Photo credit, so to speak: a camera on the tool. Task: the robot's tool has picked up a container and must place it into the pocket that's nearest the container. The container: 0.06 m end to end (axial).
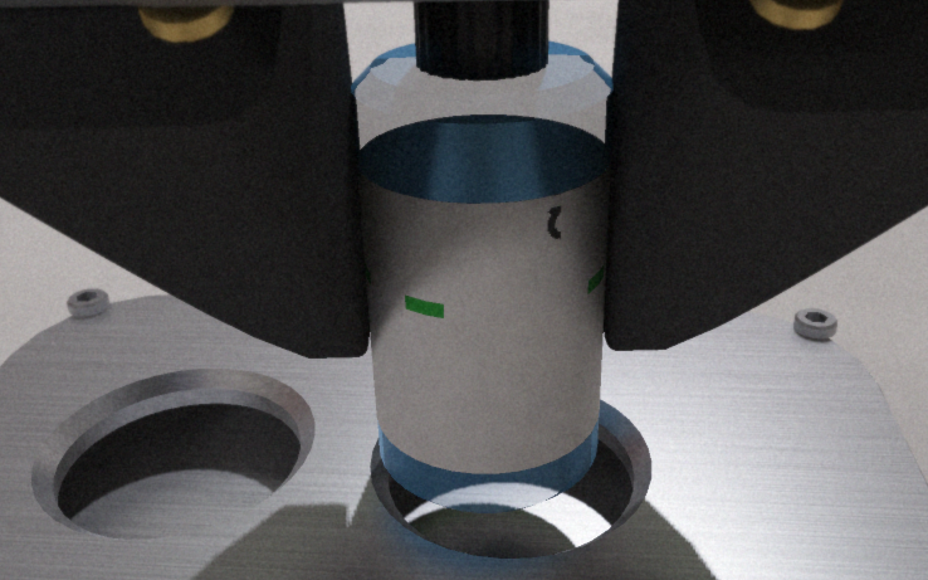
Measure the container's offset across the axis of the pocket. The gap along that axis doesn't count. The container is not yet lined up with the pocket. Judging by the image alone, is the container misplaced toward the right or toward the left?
Toward the left
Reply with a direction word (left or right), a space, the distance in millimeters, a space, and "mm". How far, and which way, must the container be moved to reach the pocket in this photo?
right 2.7 mm
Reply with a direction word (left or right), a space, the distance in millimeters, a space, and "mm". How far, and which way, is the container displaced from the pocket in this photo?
left 2.7 mm
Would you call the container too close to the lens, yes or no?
No
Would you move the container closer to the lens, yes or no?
Yes
